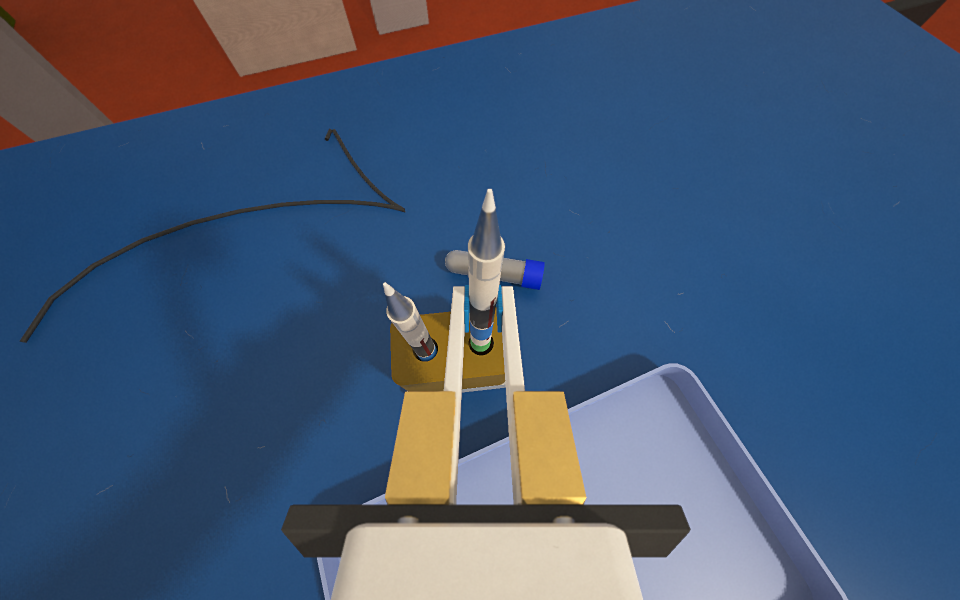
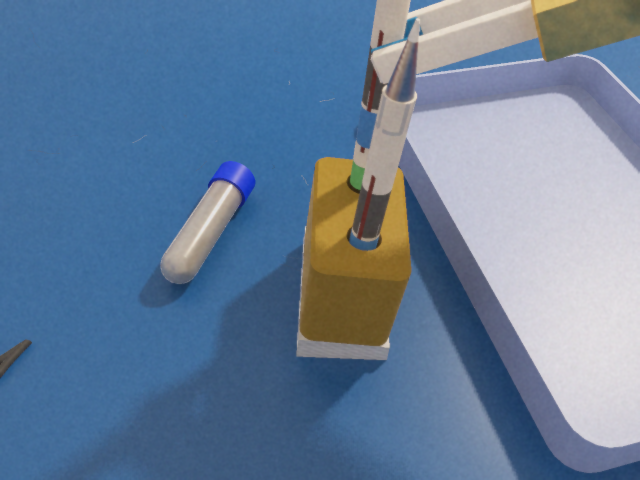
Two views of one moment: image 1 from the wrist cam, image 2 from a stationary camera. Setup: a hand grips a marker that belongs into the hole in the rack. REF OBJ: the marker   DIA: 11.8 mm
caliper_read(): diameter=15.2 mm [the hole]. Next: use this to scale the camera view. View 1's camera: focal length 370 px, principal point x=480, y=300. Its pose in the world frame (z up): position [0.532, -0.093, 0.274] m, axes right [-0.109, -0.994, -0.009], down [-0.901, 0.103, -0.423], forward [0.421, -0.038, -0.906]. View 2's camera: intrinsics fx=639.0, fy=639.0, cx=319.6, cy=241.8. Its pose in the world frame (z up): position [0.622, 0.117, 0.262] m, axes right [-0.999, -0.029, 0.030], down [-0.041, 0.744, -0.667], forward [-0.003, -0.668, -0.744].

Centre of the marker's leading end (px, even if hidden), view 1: x=480, y=342
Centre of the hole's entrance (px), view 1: x=481, y=342
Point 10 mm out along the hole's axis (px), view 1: x=481, y=338
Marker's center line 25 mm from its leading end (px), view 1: x=481, y=329
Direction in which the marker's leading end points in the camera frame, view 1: [-0.02, 0.38, 0.92]
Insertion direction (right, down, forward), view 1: [0.00, 0.35, 0.94]
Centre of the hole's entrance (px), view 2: x=362, y=183
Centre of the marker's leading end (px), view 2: x=362, y=183
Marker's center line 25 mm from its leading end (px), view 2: x=369, y=139
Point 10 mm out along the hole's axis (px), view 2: x=366, y=166
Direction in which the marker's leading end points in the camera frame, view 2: [-0.08, 0.68, 0.73]
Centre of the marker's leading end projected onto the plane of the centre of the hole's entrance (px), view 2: x=362, y=183
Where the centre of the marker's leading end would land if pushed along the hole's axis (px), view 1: x=480, y=342
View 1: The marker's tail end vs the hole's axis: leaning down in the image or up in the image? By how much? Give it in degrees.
2 deg up
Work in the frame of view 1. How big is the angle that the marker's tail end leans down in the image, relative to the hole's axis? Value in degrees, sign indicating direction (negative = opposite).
-2
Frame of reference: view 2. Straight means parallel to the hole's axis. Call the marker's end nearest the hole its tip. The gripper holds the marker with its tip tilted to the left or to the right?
The tip is tilted to the right.
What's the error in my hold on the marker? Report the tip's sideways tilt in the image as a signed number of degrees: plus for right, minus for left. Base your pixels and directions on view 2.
2°
